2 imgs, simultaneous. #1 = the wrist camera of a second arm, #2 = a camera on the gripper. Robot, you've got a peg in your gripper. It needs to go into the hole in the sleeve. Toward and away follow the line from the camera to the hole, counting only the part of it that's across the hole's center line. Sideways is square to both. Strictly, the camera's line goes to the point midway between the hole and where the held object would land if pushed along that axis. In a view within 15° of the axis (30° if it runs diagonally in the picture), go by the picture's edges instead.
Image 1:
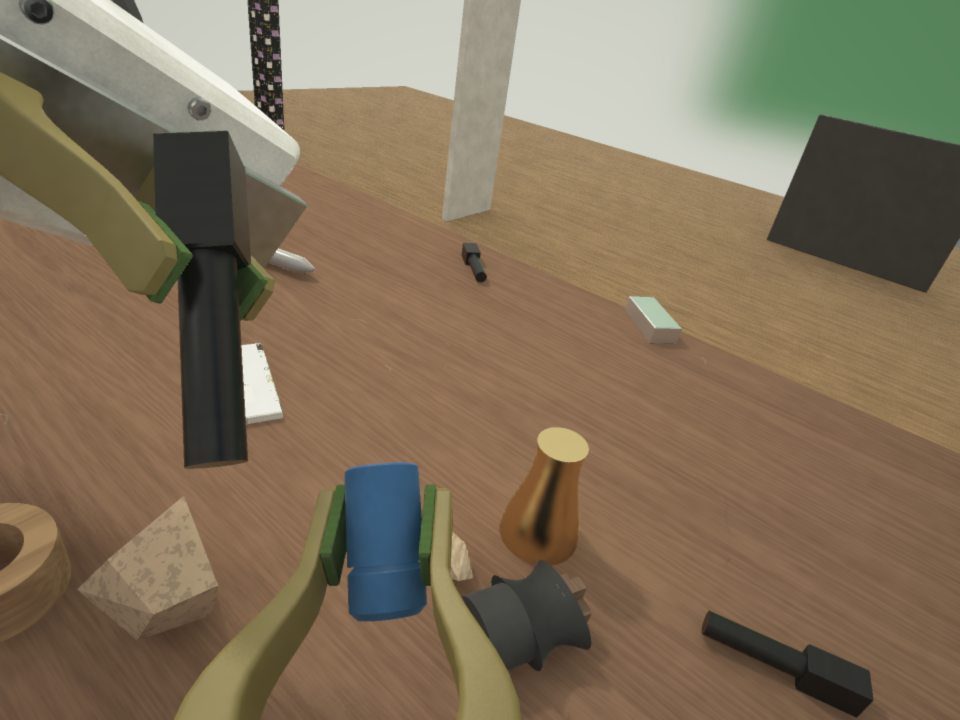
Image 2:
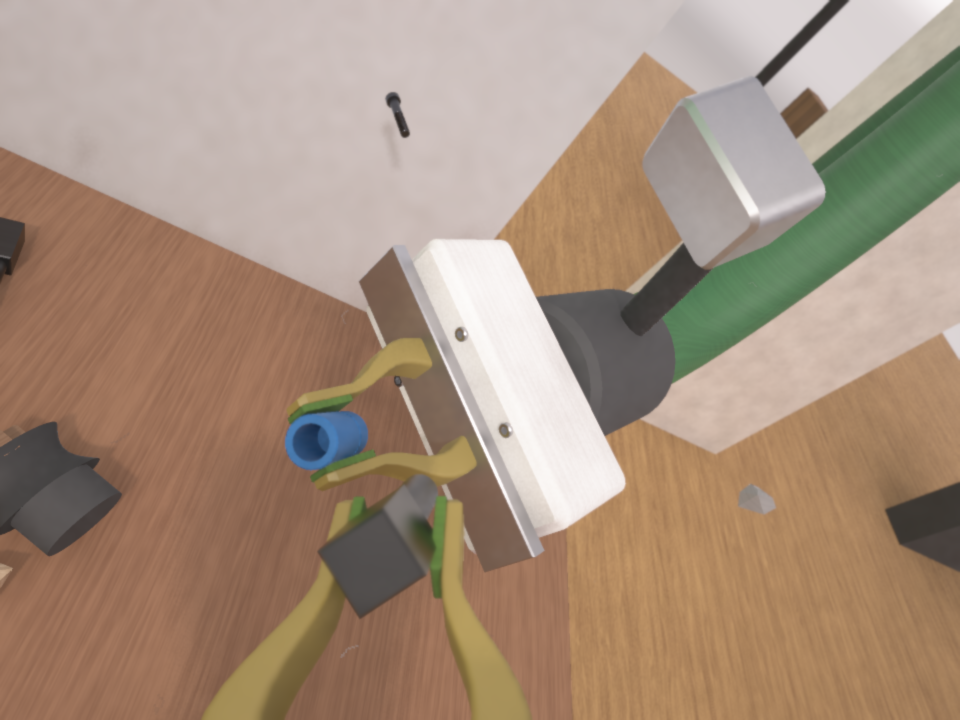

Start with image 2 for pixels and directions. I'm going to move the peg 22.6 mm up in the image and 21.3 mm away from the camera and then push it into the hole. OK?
No. Swing the peg's rear end 2° up in the image and 5° away from the camera, pivoting on its tip. Then make that move, and slide it straight in.
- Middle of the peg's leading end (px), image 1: (216, 464)
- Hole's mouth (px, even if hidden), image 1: (381, 467)
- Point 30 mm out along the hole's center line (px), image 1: (374, 324)
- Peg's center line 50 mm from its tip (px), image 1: (203, 185)
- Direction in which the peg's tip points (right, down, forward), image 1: [0.14, 0.97, -0.21]
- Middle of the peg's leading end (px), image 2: (419, 493)
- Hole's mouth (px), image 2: (310, 442)
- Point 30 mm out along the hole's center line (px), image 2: (252, 455)
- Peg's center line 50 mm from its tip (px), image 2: (380, 550)
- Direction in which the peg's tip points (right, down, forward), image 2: [0.02, 0.04, 1.00]
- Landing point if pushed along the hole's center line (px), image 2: (419, 493)
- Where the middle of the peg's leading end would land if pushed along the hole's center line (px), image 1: (216, 468)
